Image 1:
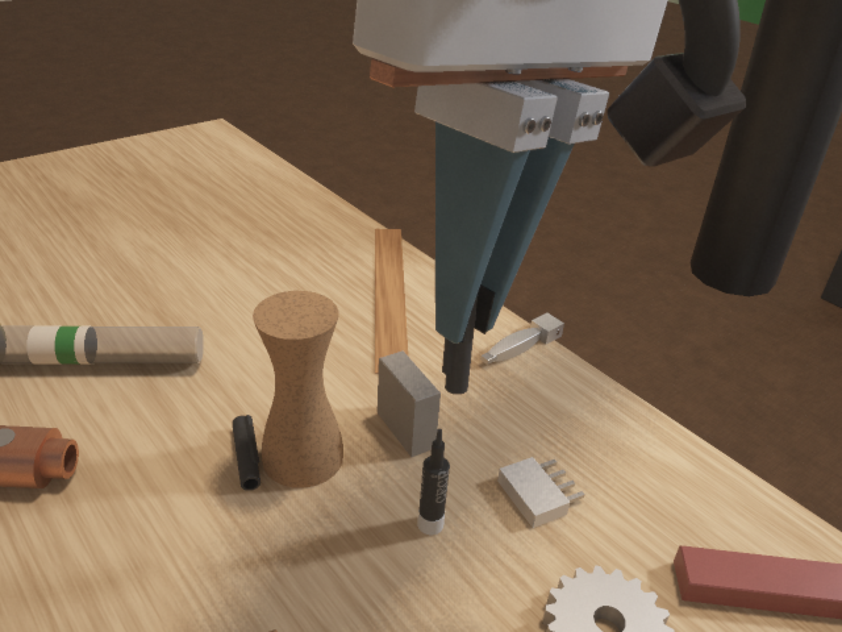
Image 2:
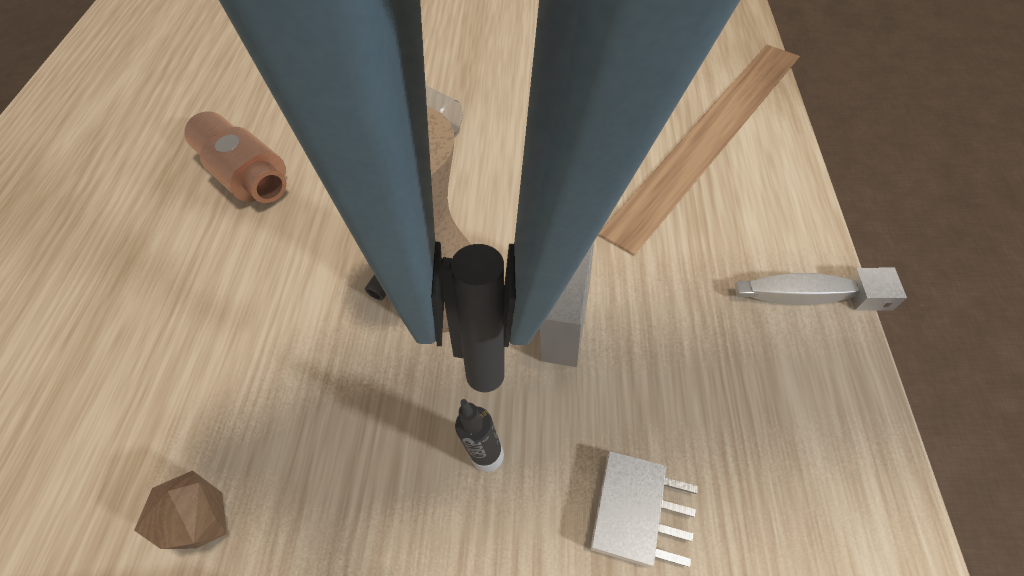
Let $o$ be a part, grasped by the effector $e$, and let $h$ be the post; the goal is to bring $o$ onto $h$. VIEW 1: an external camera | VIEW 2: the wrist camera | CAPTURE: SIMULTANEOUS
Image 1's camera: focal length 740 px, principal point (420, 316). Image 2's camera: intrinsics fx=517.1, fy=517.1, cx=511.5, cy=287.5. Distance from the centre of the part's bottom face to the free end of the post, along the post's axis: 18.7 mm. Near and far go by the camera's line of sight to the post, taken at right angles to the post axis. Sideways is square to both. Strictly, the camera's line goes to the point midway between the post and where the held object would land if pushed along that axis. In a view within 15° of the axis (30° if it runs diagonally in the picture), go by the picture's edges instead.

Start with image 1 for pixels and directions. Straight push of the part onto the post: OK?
Not yet. Swing the part's top 7° towards the camera, pivoting on its bottom. Move the part 5.2 mm left and 6.6 mm towards the camera. Then push it straight on.
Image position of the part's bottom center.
(456, 388)
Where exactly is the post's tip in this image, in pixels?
(439, 429)
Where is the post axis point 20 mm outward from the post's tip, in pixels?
(443, 394)
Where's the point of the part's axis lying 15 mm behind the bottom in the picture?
(459, 358)
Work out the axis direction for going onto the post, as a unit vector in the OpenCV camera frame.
[-0.06, 0.82, 0.57]
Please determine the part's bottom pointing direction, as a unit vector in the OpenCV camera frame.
[-0.06, 0.88, 0.47]
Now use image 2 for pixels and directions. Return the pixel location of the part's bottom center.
(485, 375)
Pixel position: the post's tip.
(463, 402)
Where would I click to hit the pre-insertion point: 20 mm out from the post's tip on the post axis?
(451, 375)
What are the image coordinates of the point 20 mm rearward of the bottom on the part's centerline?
(482, 334)
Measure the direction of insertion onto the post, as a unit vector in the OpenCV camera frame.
[0.07, 0.52, 0.85]
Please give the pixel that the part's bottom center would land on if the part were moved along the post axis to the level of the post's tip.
(492, 399)
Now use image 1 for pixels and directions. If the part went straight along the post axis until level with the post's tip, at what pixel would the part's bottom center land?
(452, 420)
